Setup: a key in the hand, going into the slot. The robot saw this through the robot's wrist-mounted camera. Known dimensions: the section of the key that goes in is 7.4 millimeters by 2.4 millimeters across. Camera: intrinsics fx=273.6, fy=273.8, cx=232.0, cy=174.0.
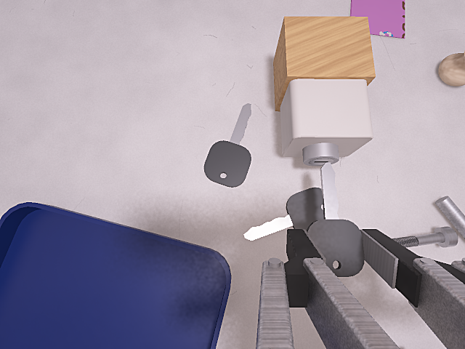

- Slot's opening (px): [320, 161]
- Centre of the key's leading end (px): [327, 162]
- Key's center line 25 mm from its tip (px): [331, 211]
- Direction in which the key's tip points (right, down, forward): [0.00, -0.97, 0.23]
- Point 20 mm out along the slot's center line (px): [323, 197]
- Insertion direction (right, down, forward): [0.00, -0.97, 0.23]
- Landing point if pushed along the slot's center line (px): [326, 157]
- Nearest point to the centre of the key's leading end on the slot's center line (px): [321, 167]
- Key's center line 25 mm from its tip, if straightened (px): [331, 211]

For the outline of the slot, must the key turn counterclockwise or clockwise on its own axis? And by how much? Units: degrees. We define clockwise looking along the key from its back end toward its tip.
Unclear from this view: probably between 8° clockwise and 24° counterclockwise. A closer look or another angle would help.

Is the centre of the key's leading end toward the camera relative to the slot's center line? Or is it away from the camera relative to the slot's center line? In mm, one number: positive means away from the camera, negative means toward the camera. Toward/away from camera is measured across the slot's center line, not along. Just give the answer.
-8.2

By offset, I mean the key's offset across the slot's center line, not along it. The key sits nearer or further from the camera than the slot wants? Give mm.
Nearer, 8.2 mm.
